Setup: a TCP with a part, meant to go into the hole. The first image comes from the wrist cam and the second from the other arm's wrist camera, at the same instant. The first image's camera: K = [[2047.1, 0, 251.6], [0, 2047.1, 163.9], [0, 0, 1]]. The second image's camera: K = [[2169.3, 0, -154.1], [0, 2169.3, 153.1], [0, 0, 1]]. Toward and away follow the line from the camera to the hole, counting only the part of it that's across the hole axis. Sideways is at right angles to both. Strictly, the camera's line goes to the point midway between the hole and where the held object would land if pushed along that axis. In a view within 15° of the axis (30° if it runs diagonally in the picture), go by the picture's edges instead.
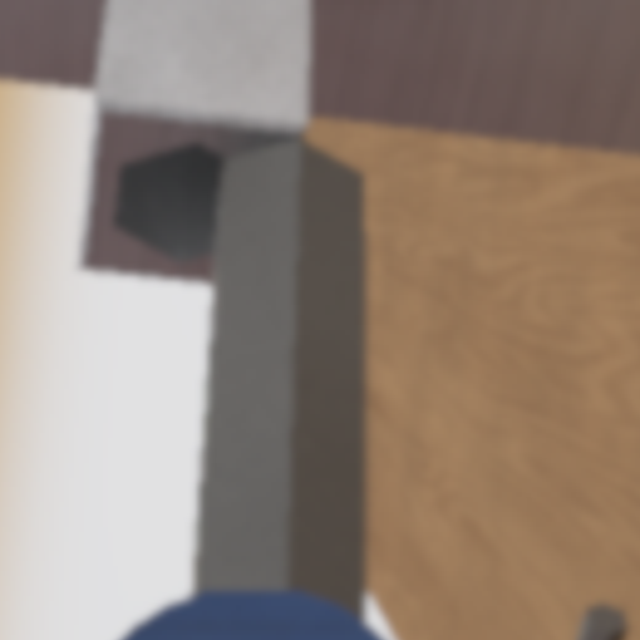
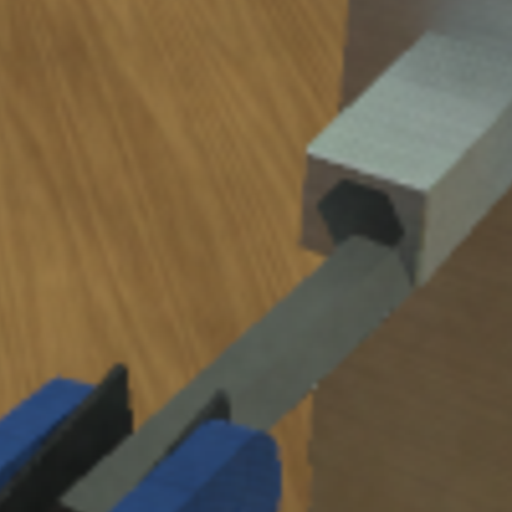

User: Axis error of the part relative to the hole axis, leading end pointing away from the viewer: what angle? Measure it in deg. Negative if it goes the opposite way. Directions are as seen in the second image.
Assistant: -2
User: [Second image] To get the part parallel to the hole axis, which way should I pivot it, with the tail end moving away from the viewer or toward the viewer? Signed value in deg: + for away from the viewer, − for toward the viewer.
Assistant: -2
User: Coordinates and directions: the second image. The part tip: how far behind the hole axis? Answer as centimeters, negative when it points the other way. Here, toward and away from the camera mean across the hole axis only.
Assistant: 0.42
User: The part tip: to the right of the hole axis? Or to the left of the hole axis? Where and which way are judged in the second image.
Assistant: right
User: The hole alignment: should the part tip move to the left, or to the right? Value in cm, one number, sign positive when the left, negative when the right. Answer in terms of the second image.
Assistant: 0.47
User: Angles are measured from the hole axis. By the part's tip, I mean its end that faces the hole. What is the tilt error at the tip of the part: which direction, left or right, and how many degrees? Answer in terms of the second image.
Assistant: Right, 3°
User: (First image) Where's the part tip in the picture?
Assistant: (290, 195)
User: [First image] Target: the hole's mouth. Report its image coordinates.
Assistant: (188, 204)
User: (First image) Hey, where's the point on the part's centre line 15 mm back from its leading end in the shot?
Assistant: (283, 391)
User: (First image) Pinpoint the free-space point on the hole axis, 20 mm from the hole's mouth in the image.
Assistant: (167, 458)
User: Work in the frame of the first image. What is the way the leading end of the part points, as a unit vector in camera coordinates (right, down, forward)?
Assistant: [0.04, -0.70, 0.71]
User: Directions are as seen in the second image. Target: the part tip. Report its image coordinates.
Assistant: (372, 274)
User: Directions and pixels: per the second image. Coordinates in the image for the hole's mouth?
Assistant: (360, 220)
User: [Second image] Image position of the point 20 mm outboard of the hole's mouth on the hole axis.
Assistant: (269, 315)
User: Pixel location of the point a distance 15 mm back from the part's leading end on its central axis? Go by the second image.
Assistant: (297, 344)
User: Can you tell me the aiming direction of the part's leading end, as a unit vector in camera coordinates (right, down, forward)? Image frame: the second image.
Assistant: [0.65, -0.43, 0.63]
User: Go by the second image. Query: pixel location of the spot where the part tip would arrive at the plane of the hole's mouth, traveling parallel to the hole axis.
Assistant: (373, 272)
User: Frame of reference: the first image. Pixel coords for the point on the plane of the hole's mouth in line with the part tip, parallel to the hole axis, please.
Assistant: (290, 190)
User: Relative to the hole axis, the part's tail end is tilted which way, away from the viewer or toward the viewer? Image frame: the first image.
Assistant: away
